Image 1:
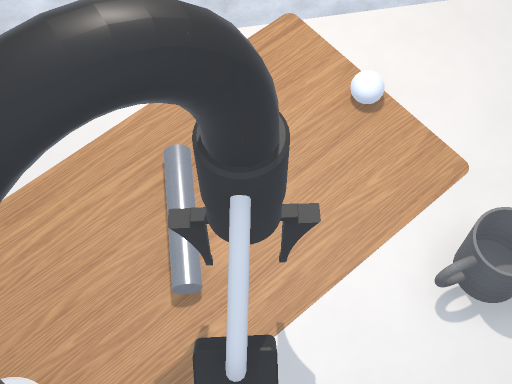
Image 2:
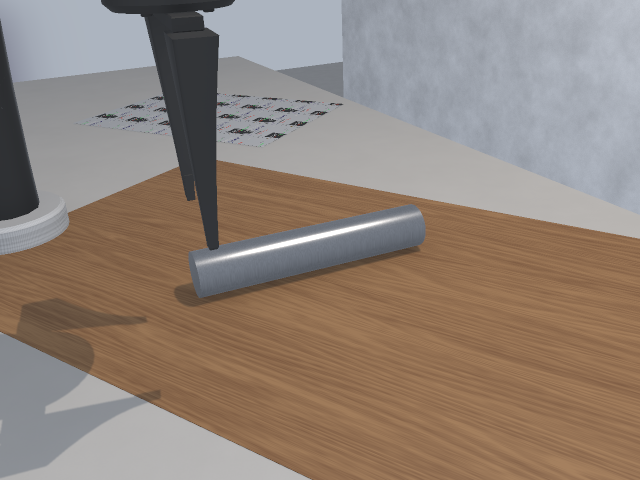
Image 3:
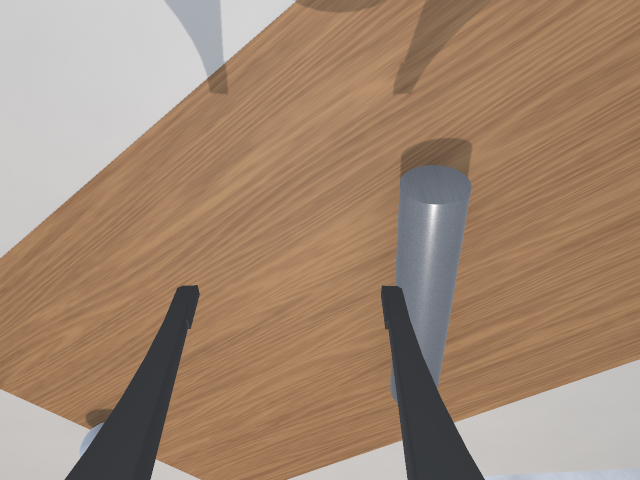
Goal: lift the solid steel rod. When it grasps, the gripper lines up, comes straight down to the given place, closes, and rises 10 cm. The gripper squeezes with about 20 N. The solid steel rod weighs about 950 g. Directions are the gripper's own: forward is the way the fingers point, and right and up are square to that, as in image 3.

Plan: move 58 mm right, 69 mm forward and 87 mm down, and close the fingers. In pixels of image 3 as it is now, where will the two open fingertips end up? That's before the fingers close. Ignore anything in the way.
(348, 307) and (456, 307)

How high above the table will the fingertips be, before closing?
9 mm

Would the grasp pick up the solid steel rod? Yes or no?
Yes

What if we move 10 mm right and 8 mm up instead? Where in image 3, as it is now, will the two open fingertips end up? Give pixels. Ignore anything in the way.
(226, 273) and (414, 273)

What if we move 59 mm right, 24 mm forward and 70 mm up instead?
(383, 55) and (602, 56)

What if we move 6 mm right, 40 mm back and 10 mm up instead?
(185, 375) and (423, 376)

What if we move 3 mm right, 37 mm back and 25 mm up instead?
(166, 328) and (419, 329)

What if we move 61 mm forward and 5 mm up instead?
(224, 177) and (368, 177)

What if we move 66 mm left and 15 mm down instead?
(22, 317) and (194, 317)

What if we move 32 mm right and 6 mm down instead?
(294, 301) and (472, 302)

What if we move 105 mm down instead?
(234, 438) and (362, 438)
